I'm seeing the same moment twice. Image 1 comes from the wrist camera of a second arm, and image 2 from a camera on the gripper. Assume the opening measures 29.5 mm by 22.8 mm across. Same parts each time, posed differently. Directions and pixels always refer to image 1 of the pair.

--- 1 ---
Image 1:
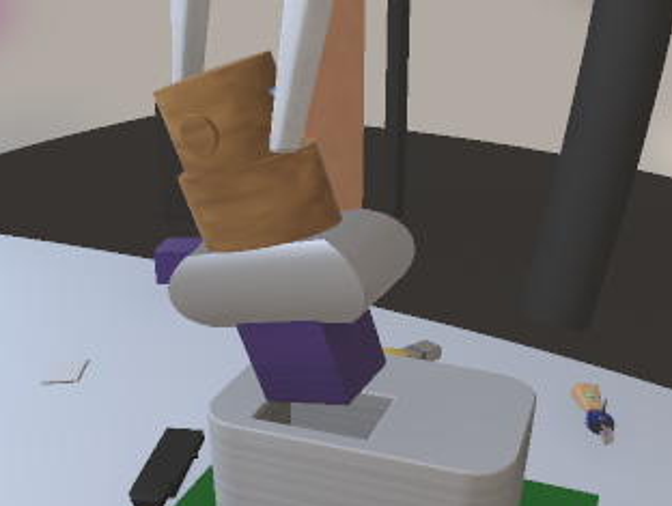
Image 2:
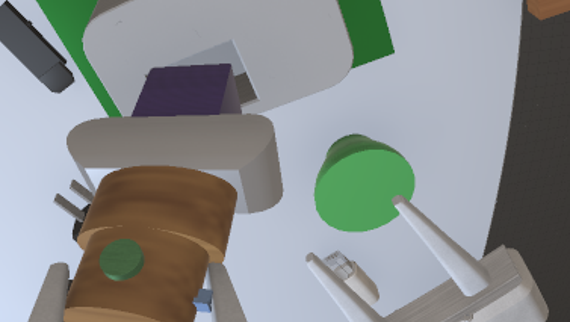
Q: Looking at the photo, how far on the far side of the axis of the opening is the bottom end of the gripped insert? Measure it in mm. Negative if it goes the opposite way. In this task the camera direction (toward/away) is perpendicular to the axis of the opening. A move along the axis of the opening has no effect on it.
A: 3
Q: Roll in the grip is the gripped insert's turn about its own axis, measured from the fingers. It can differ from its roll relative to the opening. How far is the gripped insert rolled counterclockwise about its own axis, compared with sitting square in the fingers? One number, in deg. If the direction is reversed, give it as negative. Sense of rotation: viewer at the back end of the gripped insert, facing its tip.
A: 18
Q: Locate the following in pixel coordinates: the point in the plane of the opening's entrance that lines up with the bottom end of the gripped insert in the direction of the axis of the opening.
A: (327, 400)

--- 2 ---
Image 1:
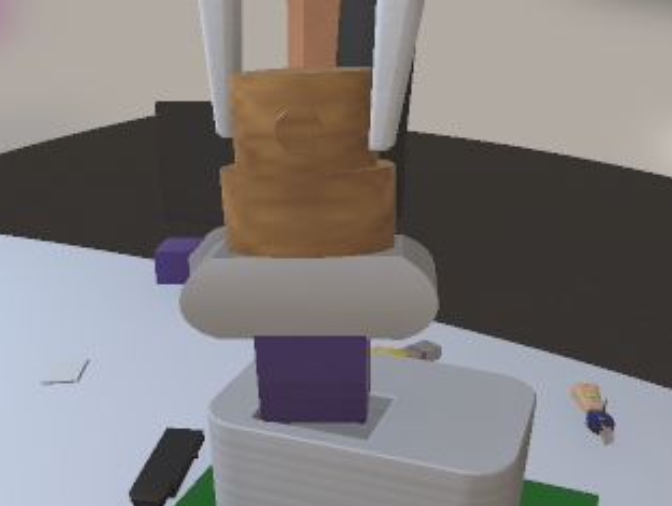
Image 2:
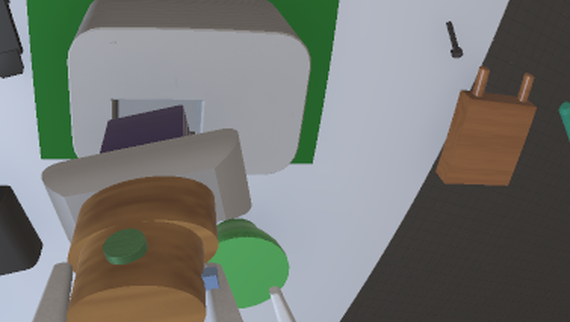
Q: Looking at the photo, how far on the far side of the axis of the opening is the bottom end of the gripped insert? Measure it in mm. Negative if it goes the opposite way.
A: -1
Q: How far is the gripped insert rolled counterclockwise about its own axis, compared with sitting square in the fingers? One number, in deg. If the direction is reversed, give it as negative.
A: 15
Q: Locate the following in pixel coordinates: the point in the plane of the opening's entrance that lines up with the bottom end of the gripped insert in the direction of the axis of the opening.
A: (317, 407)

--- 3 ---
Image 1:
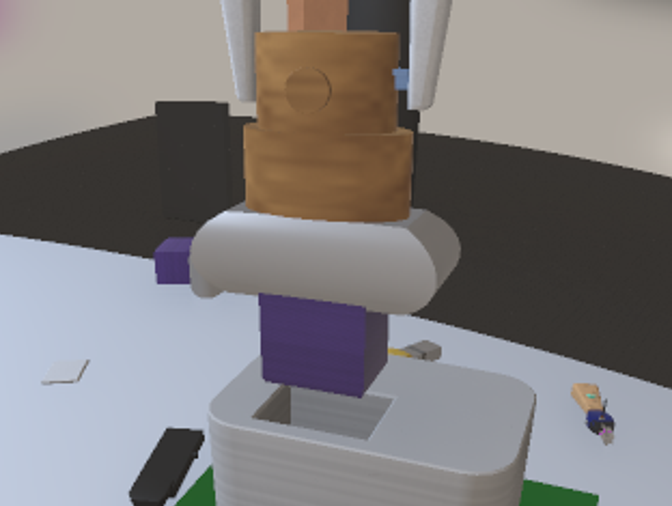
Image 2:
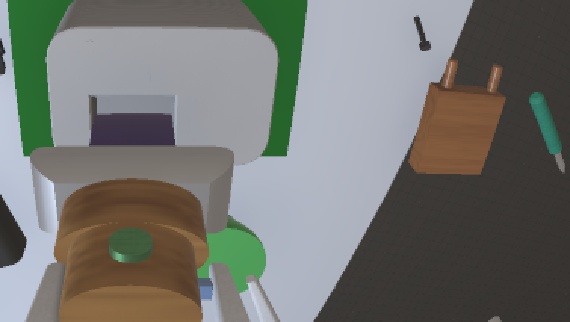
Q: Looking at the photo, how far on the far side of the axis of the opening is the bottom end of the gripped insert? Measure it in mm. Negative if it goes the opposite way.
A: 0
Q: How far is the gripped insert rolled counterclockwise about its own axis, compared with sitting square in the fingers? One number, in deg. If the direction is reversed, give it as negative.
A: 0
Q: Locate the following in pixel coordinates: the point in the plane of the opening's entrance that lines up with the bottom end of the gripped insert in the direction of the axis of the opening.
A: (325, 406)

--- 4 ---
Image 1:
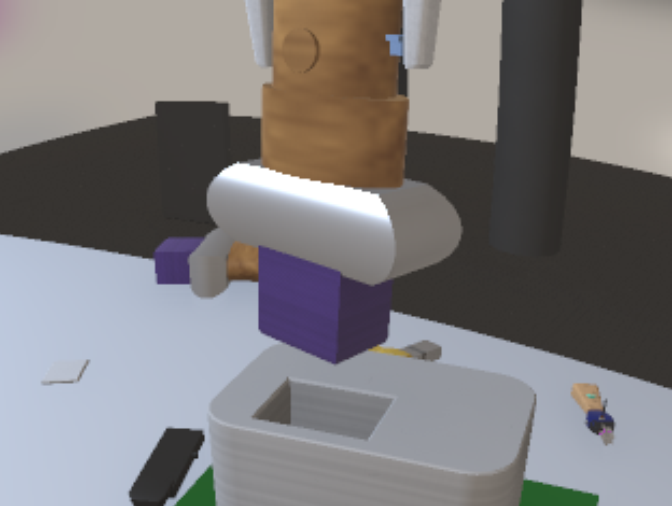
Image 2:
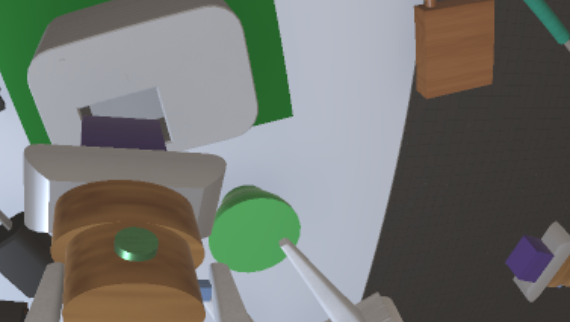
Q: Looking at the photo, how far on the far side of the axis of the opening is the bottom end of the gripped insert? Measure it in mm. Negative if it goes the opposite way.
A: 4
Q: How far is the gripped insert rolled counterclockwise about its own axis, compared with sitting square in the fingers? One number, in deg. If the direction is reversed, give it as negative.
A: -6
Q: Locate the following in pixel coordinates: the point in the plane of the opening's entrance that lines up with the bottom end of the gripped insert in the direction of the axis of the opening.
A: (322, 399)
